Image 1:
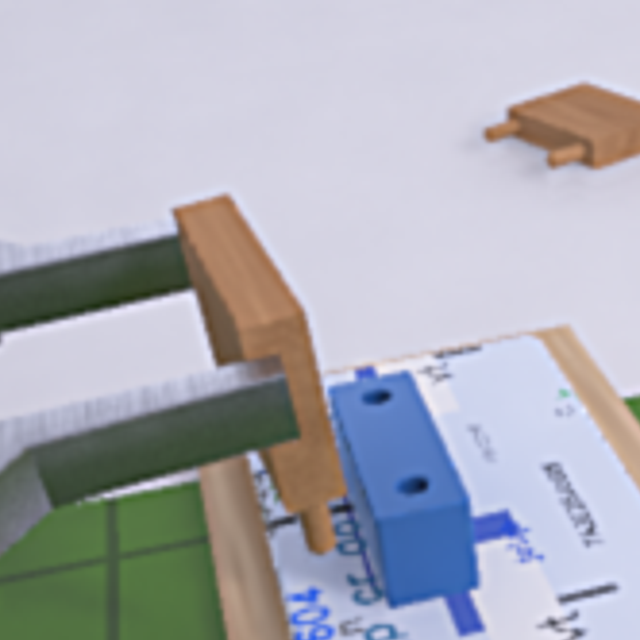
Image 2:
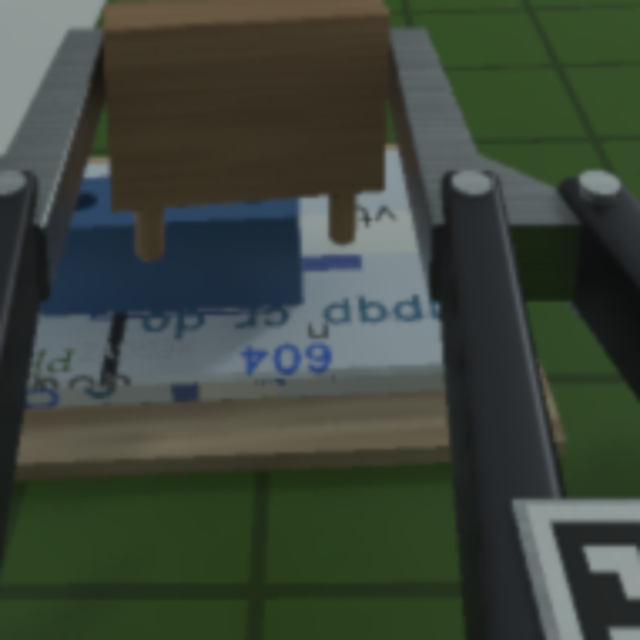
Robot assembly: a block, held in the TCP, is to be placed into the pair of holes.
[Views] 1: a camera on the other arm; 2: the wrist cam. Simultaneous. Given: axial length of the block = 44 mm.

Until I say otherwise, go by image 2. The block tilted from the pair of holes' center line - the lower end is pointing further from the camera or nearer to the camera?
further
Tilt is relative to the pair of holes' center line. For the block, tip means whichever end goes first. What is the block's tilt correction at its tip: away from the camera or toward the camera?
The tip needs 3° toward the camera.
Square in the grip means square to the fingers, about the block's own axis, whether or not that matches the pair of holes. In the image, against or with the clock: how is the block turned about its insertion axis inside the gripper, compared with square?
against the clock
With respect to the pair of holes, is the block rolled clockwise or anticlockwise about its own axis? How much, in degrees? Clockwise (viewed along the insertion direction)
7 degrees anticlockwise
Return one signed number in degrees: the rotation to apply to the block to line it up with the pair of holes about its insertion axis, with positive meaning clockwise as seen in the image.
7
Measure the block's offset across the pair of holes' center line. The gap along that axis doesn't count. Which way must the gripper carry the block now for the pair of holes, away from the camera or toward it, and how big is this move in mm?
Away from the camera, 20.7 mm.
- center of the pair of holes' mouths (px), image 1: [393, 438]
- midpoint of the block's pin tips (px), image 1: [294, 493]
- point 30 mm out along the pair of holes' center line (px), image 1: [370, 282]
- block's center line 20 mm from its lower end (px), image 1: [268, 391]
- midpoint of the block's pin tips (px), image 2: [247, 246]
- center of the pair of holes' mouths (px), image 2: [168, 196]
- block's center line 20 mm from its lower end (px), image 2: [246, 141]
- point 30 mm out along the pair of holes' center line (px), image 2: [156, 48]
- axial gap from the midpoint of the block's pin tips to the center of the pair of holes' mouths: 2.6 mm
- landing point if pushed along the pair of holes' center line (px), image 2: [248, 260]
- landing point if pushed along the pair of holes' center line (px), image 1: [297, 506]
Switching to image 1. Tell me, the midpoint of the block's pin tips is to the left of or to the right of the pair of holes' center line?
left
